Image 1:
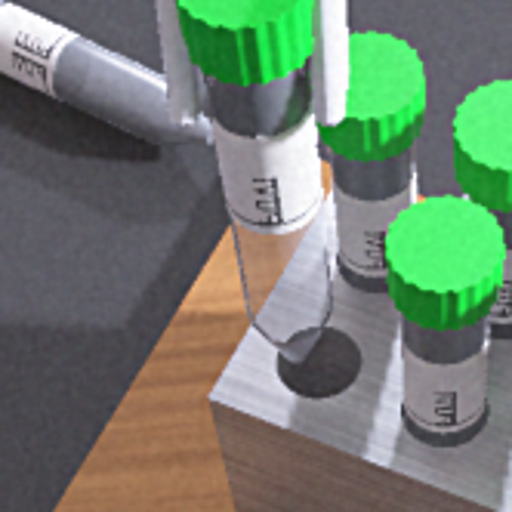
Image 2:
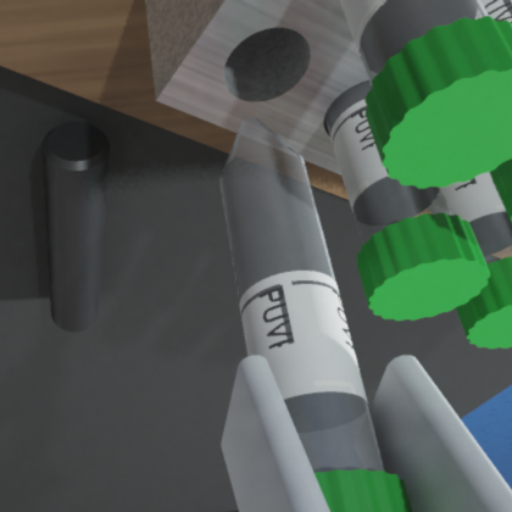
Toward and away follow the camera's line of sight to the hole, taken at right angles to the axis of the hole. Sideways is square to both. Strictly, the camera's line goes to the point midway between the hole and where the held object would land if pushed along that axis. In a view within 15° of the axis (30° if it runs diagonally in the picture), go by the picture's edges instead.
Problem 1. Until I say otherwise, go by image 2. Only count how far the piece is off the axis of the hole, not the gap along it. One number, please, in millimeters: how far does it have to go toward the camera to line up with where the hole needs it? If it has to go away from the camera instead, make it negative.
+4 mm
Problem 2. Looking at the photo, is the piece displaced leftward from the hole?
Yes
